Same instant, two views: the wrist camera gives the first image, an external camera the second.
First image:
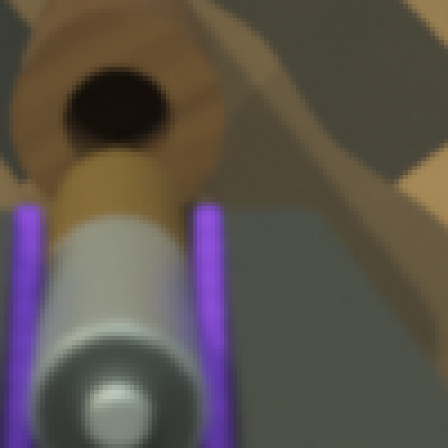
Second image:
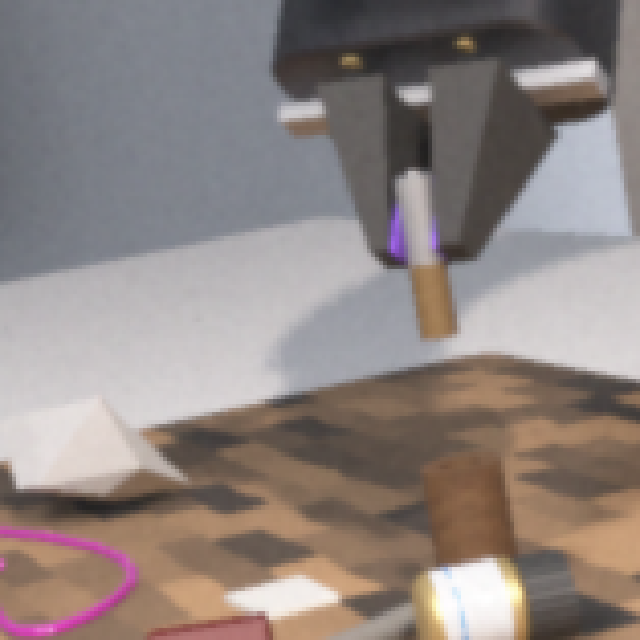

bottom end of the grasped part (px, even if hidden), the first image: x=118, y=210
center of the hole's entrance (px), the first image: x=118, y=120
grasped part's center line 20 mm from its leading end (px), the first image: x=118, y=284
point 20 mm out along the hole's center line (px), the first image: x=118, y=167
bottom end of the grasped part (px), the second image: x=439, y=337
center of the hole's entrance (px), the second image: x=460, y=462
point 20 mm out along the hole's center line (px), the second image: x=448, y=390
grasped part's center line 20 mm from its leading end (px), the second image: x=427, y=264
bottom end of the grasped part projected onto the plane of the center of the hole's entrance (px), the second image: x=460, y=462
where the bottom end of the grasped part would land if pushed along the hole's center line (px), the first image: x=118, y=120

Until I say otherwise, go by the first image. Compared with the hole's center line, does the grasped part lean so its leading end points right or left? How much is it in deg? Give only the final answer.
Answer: 0 deg

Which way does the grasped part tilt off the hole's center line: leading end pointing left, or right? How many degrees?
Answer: 0 deg
